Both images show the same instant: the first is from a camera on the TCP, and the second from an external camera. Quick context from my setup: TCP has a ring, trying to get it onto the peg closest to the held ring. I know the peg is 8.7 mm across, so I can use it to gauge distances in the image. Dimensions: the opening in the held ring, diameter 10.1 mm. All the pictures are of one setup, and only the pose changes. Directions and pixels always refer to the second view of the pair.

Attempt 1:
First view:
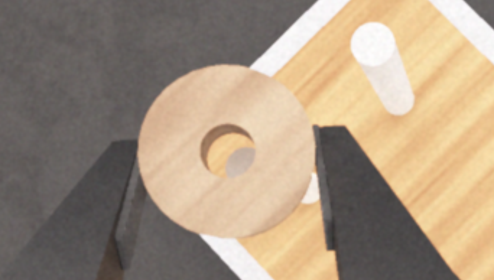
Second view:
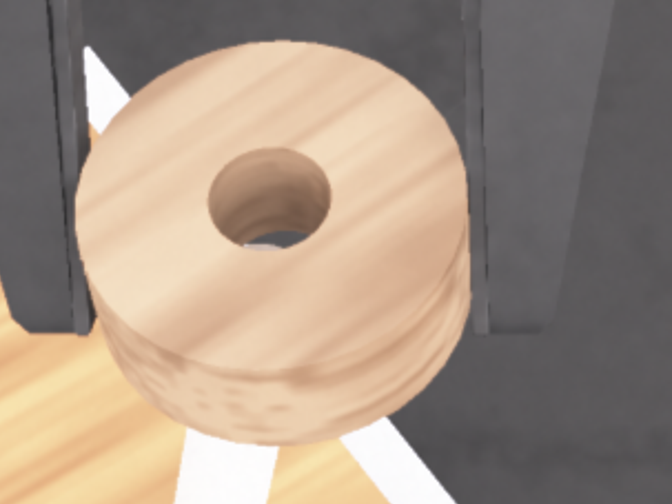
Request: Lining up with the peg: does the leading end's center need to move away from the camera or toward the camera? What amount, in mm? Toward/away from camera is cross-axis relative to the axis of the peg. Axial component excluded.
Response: away, 1.5 mm
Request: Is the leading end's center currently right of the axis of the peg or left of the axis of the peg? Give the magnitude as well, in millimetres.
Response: right, 1.6 mm
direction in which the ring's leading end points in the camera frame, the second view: [0.13, 0.62, 0.78]

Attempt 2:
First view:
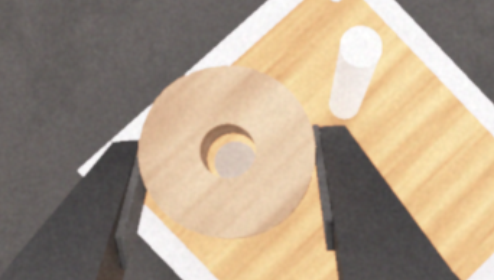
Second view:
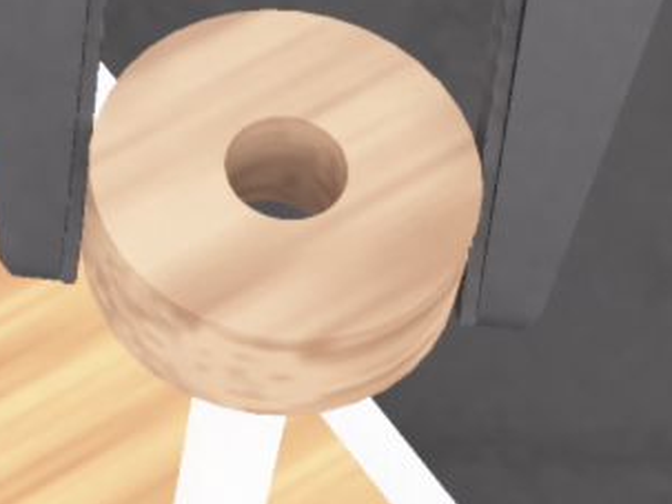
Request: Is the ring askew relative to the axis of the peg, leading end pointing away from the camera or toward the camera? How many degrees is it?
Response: 0°
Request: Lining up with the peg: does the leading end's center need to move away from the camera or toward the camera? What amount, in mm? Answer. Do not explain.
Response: 0.0 mm
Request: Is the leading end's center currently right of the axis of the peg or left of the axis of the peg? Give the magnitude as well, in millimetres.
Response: 0.0 mm
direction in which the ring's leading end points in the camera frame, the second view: [-0.07, 0.61, 0.79]

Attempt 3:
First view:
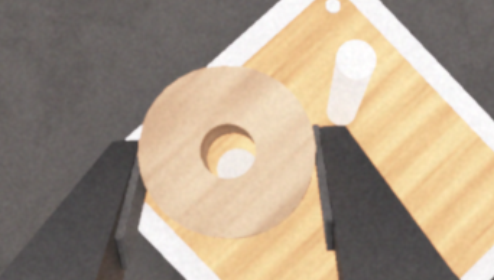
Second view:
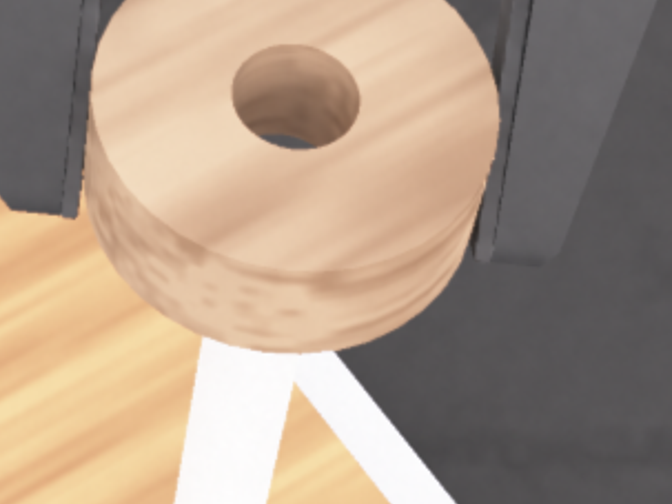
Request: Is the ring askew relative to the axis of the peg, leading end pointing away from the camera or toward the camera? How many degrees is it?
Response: 0°
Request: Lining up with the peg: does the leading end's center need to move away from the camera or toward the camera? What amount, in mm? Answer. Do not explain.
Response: away, 0.3 mm
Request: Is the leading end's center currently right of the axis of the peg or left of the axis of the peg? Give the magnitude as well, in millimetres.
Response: left, 0.3 mm
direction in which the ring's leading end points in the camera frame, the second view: [-0.07, 0.61, 0.79]

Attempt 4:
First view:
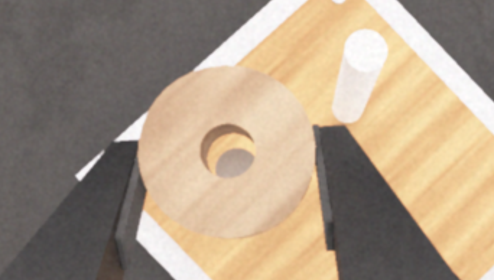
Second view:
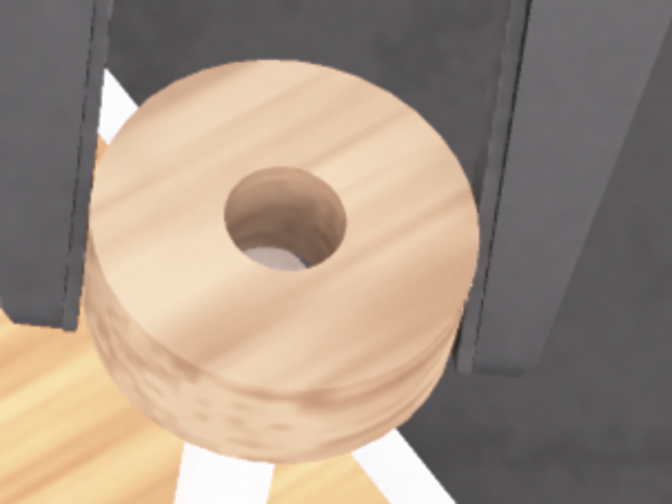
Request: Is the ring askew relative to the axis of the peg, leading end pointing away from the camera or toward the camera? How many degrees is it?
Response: 0°
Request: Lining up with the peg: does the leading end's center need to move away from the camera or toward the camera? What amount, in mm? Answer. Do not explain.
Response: away, 1.9 mm
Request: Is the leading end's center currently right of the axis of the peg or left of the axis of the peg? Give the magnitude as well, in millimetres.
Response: right, 0.7 mm
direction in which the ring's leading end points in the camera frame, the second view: [-0.07, 0.61, 0.79]

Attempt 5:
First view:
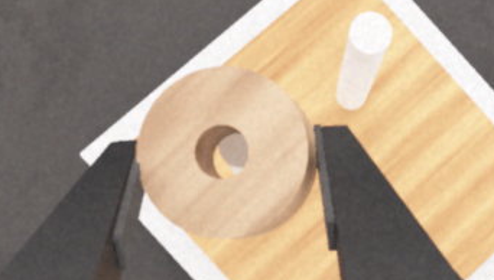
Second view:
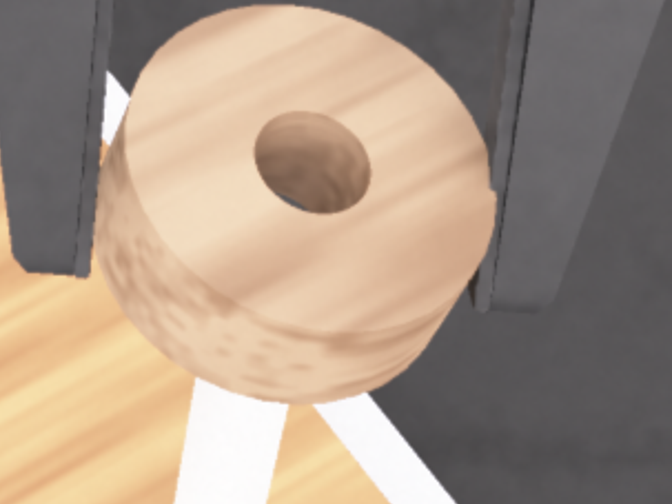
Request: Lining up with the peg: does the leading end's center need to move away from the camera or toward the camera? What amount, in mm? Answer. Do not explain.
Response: toward, 2.9 mm
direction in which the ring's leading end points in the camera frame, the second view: [-0.25, 0.59, 0.77]
